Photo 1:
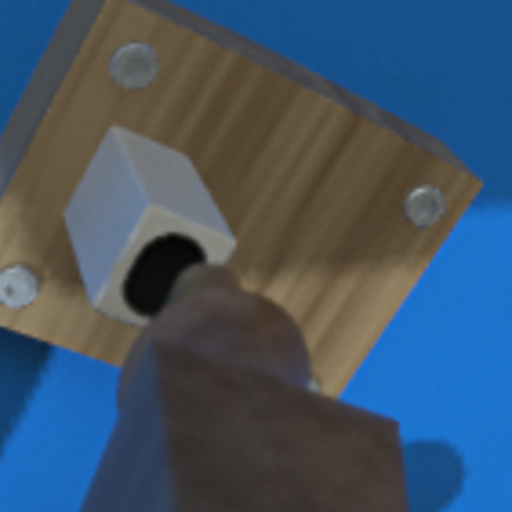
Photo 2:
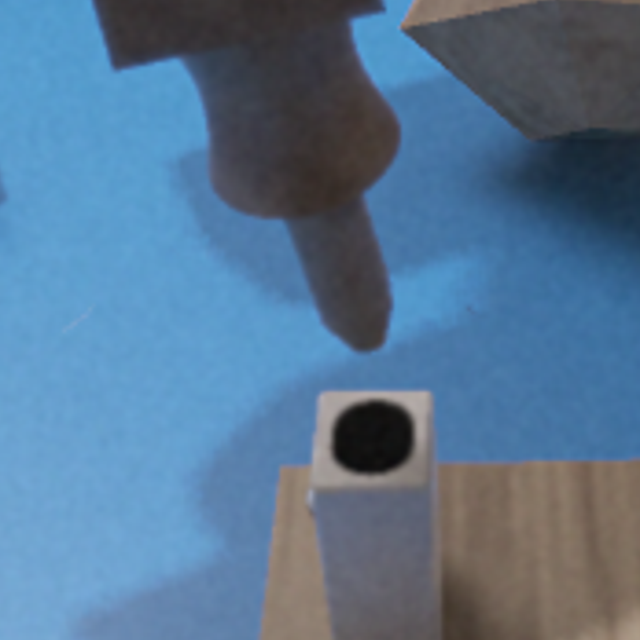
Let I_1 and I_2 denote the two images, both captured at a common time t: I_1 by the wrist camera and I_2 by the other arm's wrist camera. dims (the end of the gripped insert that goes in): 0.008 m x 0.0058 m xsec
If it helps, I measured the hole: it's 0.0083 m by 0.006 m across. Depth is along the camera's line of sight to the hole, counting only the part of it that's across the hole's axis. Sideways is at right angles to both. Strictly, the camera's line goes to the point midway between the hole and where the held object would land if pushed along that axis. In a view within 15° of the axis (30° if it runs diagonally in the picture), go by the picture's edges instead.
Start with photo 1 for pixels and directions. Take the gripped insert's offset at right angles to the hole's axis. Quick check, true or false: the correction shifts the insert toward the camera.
False

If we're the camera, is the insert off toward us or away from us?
toward us

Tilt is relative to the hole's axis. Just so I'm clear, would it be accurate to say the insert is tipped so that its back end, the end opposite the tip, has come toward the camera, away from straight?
Yes

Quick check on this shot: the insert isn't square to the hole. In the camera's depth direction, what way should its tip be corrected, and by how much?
Toward the camera, 6.8°

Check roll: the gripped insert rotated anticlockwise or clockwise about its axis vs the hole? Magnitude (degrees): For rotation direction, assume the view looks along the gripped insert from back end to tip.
anticlockwise, 7.3°

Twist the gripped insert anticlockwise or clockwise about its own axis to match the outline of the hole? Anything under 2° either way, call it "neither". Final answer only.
clockwise

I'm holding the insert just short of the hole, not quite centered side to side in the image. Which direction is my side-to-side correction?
Leftward.

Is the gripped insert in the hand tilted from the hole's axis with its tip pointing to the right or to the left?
right

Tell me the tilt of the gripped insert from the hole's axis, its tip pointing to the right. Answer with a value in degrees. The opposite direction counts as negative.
7.3
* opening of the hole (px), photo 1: x=164, y=276
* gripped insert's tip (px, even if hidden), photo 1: x=200, y=288
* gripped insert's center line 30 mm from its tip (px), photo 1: x=225, y=480
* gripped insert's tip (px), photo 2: x=366, y=334
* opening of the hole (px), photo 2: x=373, y=436
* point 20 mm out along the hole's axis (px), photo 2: x=353, y=235
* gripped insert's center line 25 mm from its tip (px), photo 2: x=273, y=55
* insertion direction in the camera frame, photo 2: [-0.04, 0.70, 0.72]
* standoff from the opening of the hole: 8.1 mm
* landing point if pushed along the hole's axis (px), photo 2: x=374, y=409
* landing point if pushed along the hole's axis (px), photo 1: x=180, y=247
